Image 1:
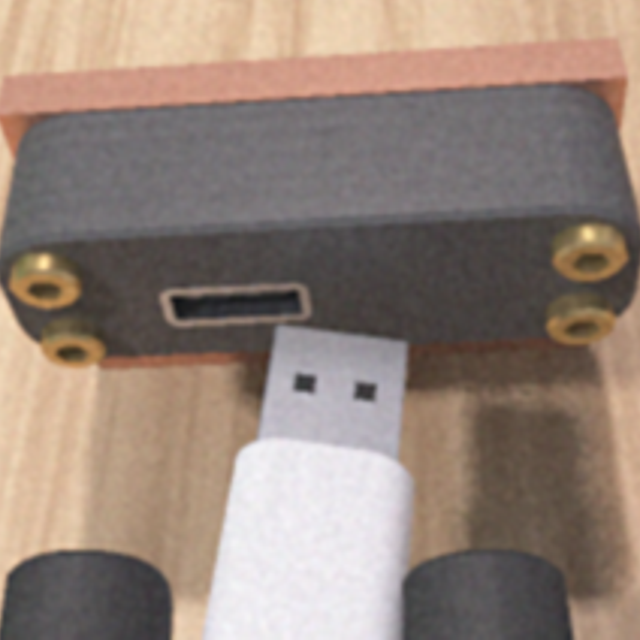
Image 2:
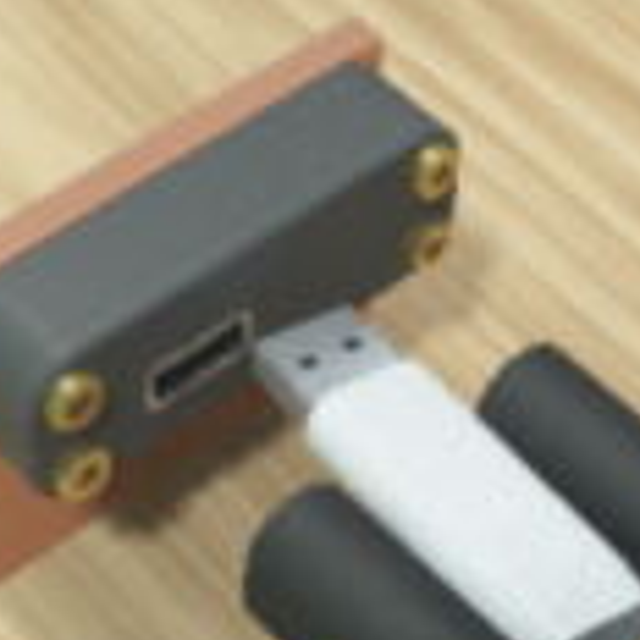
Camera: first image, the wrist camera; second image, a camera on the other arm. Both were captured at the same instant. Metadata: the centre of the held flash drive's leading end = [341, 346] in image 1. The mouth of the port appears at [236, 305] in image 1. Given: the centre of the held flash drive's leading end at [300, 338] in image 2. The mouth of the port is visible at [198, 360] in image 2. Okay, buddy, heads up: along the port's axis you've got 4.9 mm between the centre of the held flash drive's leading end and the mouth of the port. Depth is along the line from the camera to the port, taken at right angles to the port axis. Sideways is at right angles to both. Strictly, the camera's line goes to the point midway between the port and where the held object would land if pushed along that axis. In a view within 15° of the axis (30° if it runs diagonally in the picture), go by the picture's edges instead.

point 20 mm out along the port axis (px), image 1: [229, 523]
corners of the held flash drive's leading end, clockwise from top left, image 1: [277, 322], [408, 340], [405, 369], [276, 352]
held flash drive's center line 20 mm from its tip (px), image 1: [313, 565]
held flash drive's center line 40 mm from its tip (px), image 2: [529, 572]
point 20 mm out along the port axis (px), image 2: [325, 476]
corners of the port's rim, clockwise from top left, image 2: [151, 375], [243, 316], [244, 346], [153, 405]
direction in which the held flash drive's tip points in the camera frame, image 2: [-0.60, -0.52, 0.60]
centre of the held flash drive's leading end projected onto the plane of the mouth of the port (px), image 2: [270, 312]
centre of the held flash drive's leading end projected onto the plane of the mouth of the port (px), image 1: [339, 298]
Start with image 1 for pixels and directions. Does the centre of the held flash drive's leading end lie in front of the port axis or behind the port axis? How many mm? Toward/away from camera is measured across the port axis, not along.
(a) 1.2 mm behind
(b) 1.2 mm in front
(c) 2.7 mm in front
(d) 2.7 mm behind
b
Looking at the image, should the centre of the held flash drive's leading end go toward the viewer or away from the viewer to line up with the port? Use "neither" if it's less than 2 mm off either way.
neither
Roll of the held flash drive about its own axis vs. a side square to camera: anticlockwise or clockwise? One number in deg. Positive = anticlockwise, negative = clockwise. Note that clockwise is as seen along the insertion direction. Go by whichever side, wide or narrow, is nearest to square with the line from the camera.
2
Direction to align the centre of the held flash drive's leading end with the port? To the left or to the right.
left
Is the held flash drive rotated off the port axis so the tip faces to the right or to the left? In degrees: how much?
right, 9 deg
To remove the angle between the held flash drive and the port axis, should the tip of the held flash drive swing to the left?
yes
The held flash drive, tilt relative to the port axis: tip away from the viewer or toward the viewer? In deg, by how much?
away, 7 deg
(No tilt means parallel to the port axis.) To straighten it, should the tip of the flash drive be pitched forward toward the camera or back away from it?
The tip should be pitched forward toward the camera.
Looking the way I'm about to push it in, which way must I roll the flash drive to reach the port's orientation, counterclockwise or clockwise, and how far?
Counterclockwise, 5°.
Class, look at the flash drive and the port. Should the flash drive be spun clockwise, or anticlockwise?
anticlockwise
